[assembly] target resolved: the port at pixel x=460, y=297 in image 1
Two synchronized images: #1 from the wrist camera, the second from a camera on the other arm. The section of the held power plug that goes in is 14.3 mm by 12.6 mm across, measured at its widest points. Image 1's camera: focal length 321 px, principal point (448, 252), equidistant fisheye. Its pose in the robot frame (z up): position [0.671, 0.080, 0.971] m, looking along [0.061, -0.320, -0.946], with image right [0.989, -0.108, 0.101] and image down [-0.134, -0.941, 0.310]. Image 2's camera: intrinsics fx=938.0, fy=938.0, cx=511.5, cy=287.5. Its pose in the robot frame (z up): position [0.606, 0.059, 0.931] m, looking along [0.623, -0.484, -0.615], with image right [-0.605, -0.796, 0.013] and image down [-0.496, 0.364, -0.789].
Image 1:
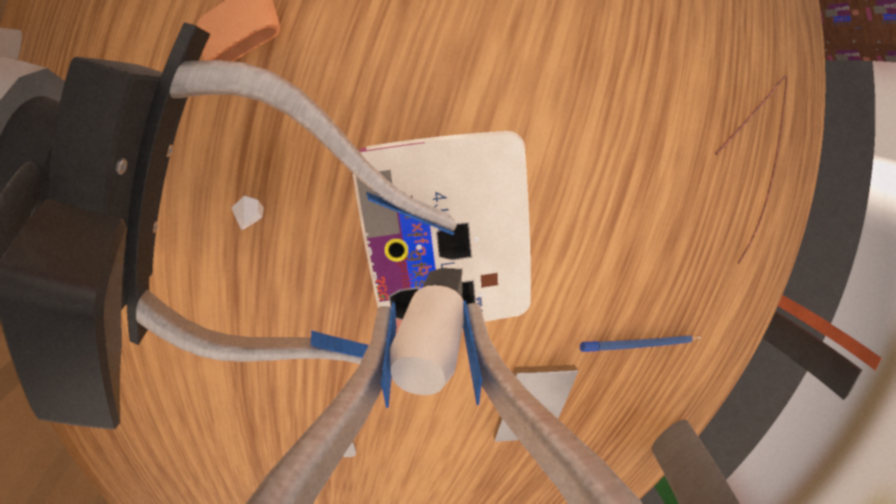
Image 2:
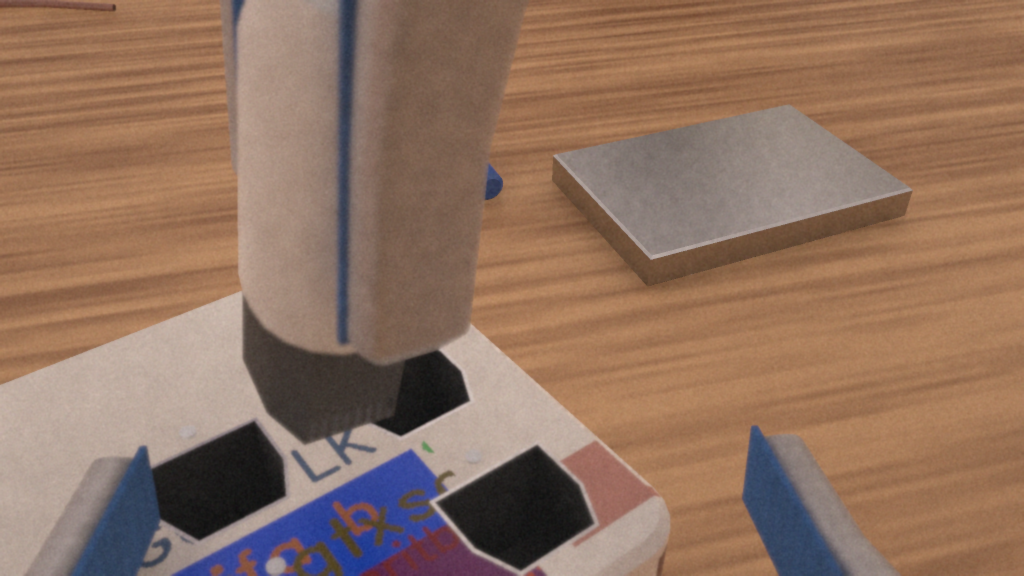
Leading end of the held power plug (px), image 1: (445, 284)
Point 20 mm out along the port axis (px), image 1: (467, 320)
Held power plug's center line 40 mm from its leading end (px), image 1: (424, 352)
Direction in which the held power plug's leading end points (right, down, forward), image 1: [0.14, -0.39, 0.91]
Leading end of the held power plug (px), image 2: (327, 385)
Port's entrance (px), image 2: (408, 389)
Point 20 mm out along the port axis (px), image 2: (398, 263)
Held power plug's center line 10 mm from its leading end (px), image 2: (333, 327)
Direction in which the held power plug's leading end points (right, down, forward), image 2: [-0.21, 0.66, 0.72]
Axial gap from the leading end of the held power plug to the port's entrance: 13.0 mm
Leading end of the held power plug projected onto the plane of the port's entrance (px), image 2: (339, 466)
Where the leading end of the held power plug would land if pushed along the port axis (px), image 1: (442, 271)

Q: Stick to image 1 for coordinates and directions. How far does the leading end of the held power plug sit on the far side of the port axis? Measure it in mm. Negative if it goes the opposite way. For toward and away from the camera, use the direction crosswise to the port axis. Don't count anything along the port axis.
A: -14.1

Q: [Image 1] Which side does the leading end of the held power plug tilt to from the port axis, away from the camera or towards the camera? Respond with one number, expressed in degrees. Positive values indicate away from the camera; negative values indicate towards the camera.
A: -1

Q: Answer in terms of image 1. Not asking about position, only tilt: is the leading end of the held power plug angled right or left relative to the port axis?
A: Right

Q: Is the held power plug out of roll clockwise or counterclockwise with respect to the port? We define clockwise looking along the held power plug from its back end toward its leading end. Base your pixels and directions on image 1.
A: Clockwise

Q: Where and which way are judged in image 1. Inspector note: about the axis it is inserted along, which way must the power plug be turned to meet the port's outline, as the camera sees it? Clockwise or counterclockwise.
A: counterclockwise
